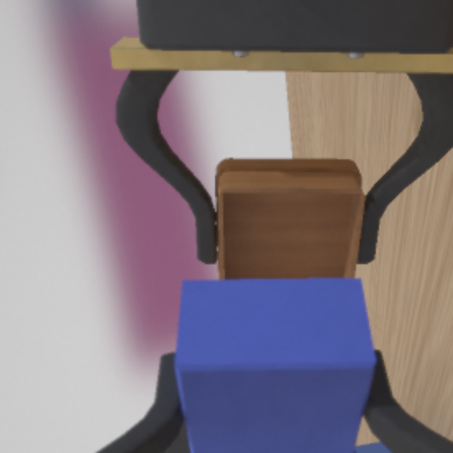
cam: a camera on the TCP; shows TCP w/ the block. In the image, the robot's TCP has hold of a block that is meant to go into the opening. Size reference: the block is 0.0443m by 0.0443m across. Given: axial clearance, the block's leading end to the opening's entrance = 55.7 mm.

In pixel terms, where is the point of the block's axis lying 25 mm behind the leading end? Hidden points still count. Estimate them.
[273, 409]

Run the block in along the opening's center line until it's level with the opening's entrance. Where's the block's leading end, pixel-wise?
[264, 241]

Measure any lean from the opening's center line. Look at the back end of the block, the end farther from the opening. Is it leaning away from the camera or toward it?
Away

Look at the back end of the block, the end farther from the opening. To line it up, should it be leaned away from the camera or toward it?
Toward it

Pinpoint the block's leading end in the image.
[270, 334]

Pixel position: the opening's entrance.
[288, 254]

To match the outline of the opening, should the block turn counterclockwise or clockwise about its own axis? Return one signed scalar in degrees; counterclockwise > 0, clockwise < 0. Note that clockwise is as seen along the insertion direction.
-1

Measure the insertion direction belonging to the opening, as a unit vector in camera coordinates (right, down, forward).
[-0.03, -0.61, 0.79]

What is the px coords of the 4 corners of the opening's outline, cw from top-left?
[222, 192], [360, 193], [346, 308], [225, 308]

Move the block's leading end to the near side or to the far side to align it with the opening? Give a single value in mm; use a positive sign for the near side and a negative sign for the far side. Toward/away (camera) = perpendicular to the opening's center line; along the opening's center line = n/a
-6

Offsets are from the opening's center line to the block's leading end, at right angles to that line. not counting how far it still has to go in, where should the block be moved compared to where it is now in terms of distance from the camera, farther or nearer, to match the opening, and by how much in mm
farther, 6 mm

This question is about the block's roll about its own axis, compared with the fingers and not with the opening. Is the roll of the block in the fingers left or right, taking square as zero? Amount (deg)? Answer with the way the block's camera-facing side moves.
0°

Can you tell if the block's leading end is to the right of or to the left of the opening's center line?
Left

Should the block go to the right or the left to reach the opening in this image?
The right

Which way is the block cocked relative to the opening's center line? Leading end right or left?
Right

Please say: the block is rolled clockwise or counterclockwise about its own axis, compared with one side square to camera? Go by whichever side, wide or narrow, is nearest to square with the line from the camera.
Clockwise

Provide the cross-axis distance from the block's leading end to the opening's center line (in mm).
10 mm
